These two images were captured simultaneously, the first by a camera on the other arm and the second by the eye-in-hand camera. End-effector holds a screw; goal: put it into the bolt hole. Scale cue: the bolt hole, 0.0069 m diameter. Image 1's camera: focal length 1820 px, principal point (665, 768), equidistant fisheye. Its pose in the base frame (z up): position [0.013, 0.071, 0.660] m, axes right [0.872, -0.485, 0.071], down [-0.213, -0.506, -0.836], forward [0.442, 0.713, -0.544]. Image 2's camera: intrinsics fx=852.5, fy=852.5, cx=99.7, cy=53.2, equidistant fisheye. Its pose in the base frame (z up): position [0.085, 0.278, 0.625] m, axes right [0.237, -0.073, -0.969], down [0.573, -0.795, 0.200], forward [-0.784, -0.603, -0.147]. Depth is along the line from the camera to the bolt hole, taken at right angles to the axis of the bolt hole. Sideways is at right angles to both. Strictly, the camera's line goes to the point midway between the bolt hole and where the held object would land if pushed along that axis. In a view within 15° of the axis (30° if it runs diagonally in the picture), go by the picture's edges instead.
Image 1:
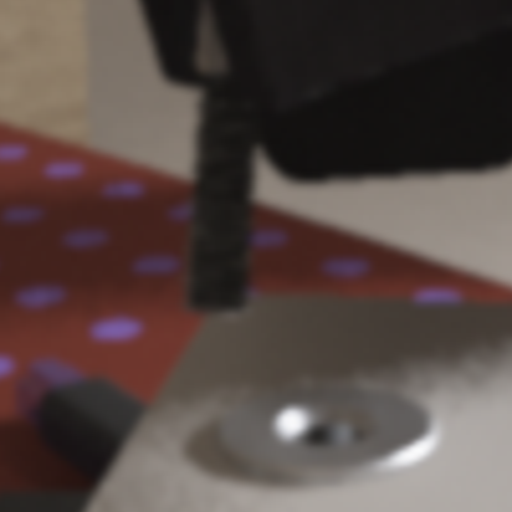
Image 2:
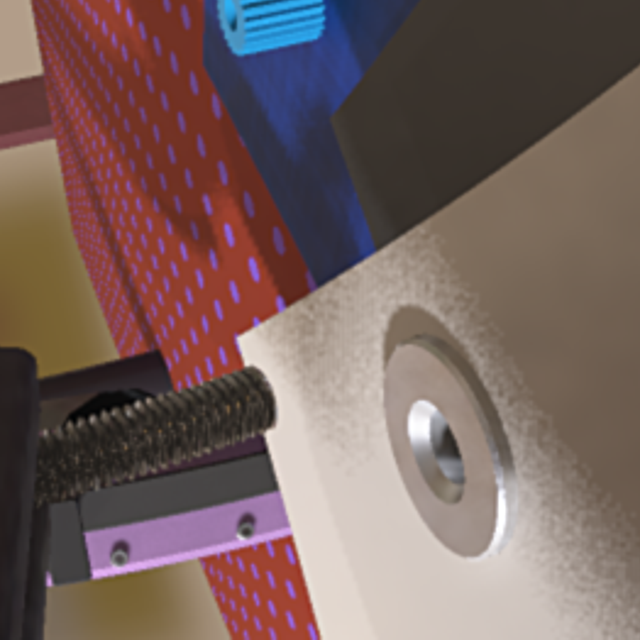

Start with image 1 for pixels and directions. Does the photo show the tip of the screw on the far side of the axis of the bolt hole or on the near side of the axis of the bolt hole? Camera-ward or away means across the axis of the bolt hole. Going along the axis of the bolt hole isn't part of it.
near side

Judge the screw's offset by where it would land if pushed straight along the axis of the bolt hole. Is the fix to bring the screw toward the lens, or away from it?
Away from the lens, 1.7 mm.

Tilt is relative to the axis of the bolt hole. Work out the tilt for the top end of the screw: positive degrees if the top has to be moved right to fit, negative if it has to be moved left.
-4°

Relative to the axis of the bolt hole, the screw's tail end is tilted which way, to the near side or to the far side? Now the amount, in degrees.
far side, 8°

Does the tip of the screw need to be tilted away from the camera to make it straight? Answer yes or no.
yes
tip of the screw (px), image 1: (215, 309)
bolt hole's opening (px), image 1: (327, 424)
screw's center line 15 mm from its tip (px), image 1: (226, 137)
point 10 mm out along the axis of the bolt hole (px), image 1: (326, 319)
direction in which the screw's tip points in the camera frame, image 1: [-0.12, 0.90, 0.41]
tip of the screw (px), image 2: (262, 397)
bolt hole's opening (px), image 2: (435, 453)
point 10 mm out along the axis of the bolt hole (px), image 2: (324, 494)
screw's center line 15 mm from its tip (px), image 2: (90, 454)
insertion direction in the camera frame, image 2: [0.97, -0.20, 0.15]
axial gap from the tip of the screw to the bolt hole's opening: 11.9 mm
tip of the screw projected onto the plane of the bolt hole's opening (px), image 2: (389, 355)
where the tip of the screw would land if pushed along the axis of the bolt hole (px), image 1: (220, 436)

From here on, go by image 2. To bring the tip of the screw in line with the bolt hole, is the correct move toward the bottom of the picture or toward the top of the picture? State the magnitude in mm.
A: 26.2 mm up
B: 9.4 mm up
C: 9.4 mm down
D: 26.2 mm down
C

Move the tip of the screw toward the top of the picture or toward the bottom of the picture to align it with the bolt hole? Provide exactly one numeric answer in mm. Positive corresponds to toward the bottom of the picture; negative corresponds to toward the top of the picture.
9.4

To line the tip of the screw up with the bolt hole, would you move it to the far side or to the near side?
near side

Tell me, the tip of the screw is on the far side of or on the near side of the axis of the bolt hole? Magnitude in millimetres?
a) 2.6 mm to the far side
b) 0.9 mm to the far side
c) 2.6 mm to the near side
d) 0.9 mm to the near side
a
